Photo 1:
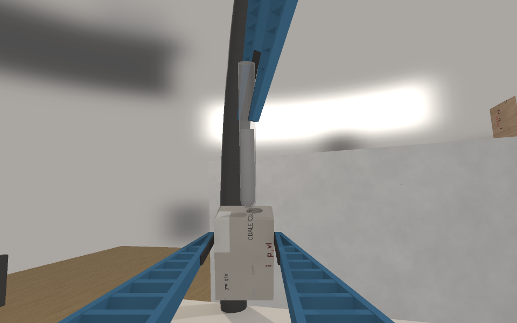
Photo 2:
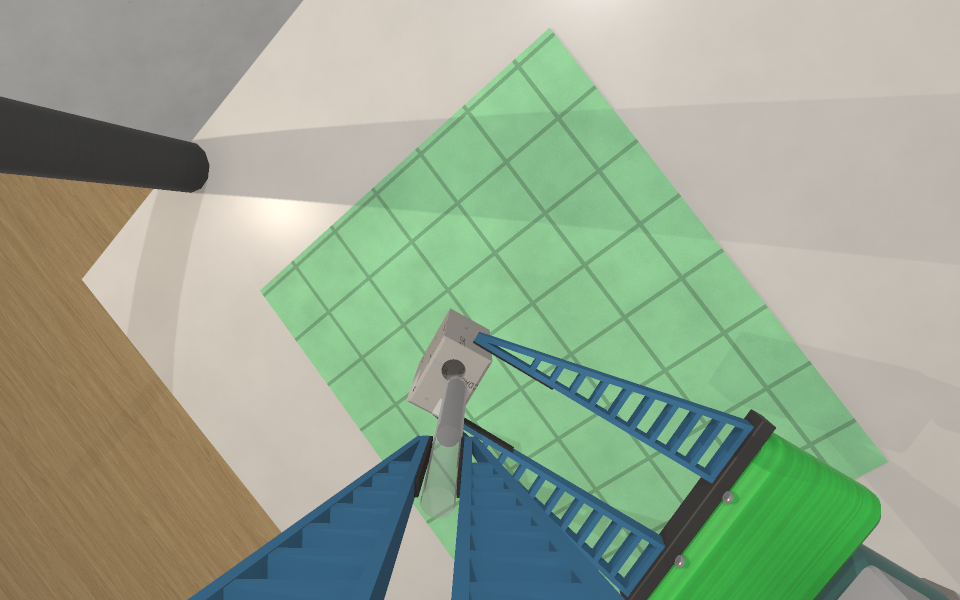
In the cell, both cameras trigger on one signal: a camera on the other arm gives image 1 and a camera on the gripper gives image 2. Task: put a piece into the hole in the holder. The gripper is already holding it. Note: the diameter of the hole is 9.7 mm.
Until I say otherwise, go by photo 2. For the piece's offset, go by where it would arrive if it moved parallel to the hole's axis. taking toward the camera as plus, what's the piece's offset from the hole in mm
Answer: -4.3 mm

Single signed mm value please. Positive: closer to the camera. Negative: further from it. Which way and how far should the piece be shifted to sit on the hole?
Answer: 4.3

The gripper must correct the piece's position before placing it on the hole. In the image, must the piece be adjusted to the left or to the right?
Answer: To the left
